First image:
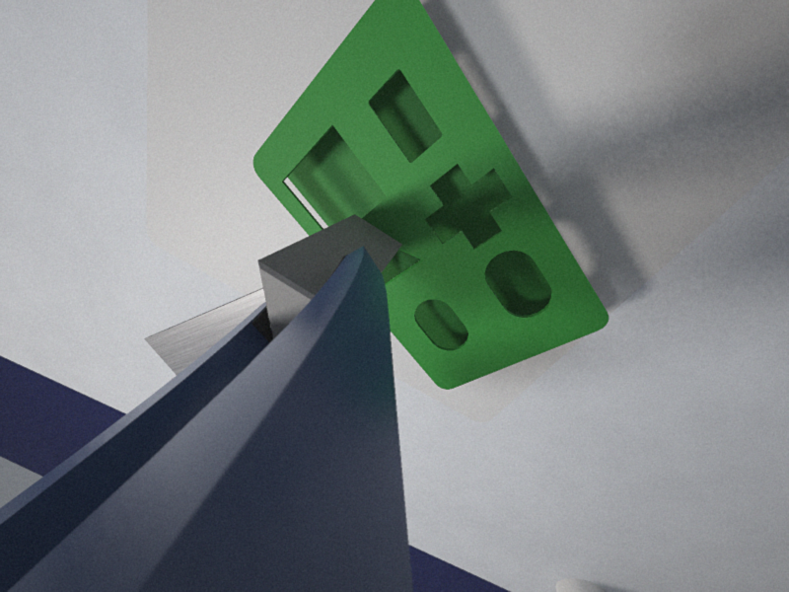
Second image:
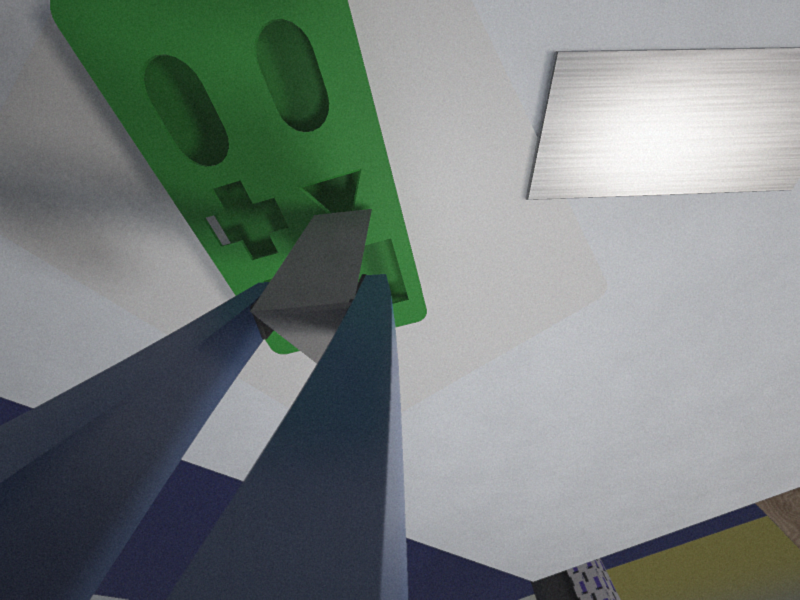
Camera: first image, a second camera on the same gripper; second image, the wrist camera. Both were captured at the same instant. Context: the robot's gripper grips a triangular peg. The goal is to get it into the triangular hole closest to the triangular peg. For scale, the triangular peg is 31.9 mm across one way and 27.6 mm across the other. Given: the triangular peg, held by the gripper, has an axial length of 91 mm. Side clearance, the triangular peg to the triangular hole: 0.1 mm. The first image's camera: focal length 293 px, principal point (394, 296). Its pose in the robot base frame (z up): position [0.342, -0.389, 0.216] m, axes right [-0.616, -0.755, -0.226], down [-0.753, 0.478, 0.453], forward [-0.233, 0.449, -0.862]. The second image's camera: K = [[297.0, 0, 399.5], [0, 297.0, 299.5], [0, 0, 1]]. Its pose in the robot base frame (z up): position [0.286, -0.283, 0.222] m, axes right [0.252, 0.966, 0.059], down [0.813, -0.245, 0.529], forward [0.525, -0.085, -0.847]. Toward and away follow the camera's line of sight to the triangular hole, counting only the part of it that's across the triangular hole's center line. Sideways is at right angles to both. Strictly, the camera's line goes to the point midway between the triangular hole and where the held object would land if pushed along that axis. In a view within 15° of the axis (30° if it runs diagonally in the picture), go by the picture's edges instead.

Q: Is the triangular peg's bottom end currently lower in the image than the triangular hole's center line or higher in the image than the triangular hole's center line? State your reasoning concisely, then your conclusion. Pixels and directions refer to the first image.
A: Tip at (371, 242), triangular hole at (390, 262)
Gap along the axis ≈ 2.8 mm
Pushed straight in, it lands at (373, 240)
Its miss has a component of 20.2 px toward the top of the picture
Scale that way ≈ 1.59 px/mm
Offset = 20.2 / 1.59 = 12.7 mm
Final answer: higher
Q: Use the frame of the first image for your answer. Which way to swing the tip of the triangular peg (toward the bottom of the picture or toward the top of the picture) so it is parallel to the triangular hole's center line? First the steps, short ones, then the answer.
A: Tip at (371, 242)
50 mm back along its center line: (340, 269)
If it were straight, that would be at (338, 275)
The difference has a component of 6.0 px toward the top of the picture
At about 2.12 px/mm, that's 6.0 / 2.12 = 2.8 mm
Its tail end leans asin(2.8 / 50) = 3° that way, so its tip points toward the bottom of the picture
Final answer: up
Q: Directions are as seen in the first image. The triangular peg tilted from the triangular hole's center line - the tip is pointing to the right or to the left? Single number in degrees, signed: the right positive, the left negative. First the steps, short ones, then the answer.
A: Tip at (371, 242)
50 mm back along its center line: (340, 269)
If it were straight, that would be at (338, 275)
The difference has a component of 2.1 px to the right
At about 2.15 px/mm, that's 2.1 / 2.15 = 1.0 mm
Its tail end leans asin(1.0 / 50) = 1° that way, so its tip points to the left
Final answer: -1
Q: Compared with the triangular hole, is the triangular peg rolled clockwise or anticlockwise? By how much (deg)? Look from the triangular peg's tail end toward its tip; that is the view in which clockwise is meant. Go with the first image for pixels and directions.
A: clockwise, 9°
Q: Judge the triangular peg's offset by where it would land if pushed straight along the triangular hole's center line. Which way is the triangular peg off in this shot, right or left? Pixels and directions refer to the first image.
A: It's off to the left.
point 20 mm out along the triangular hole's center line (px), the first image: (382, 275)
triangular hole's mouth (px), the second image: (336, 197)
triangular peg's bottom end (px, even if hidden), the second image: (346, 227)
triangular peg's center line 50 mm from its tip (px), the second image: (331, 269)
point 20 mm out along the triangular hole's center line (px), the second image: (331, 206)
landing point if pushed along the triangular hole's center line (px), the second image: (347, 225)
